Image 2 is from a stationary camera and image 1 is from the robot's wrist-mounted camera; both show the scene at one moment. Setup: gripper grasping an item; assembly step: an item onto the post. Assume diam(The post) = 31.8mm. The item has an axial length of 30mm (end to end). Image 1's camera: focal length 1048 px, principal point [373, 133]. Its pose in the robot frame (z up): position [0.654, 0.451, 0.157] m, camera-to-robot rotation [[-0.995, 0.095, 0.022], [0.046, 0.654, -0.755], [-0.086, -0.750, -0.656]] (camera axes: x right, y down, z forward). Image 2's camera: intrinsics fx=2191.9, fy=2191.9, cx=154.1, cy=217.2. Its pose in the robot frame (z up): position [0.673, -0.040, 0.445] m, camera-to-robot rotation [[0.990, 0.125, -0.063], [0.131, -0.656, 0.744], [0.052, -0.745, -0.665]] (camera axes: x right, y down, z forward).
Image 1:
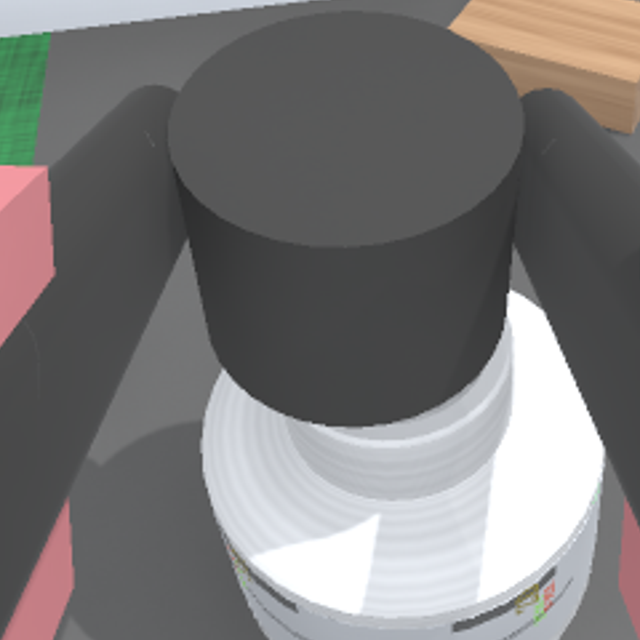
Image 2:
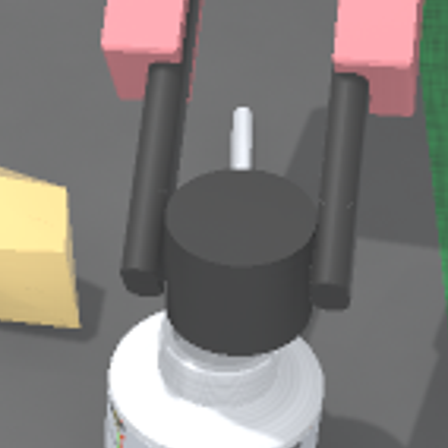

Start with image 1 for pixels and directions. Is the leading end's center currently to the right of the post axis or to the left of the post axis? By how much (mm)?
3.7 mm left

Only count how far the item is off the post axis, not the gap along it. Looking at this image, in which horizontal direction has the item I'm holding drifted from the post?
To the left.

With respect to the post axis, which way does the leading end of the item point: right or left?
left

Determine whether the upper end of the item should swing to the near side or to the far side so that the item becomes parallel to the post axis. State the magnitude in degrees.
1.3° to the far side

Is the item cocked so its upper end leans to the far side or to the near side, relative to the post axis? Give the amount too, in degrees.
1.3° to the near side
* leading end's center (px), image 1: [356, 297]
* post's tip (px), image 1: [391, 338]
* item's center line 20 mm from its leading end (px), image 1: [349, 184]
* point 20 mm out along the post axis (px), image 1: [378, 233]
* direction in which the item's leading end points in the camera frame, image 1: [0.03, 0.74, 0.67]
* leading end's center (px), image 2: [238, 306]
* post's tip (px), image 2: [221, 330]
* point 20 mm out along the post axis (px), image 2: [227, 274]
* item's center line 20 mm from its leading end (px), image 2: [240, 247]
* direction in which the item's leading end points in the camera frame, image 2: [0.01, 0.76, 0.65]
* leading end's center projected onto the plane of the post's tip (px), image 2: [235, 331]
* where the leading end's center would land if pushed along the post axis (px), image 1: [362, 342]
